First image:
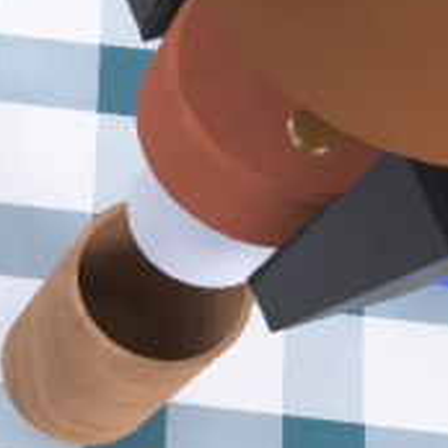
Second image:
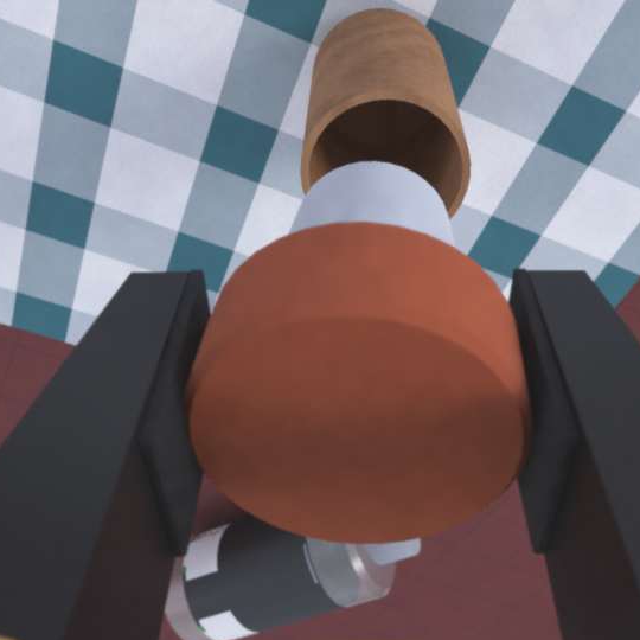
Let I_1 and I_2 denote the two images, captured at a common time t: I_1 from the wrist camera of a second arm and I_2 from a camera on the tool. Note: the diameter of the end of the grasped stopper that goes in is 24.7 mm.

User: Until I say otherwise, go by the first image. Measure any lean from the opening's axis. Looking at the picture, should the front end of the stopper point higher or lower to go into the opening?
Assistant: higher
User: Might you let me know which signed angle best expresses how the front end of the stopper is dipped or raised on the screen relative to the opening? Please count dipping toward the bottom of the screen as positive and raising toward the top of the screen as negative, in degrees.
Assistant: +3.3°
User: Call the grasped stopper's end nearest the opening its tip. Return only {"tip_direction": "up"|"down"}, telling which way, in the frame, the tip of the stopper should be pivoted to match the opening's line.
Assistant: {"tip_direction": "up"}
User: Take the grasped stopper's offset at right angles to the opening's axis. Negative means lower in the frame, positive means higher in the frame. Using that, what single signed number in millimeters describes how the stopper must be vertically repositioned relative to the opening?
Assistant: -3 mm
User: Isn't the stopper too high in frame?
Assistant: Yes
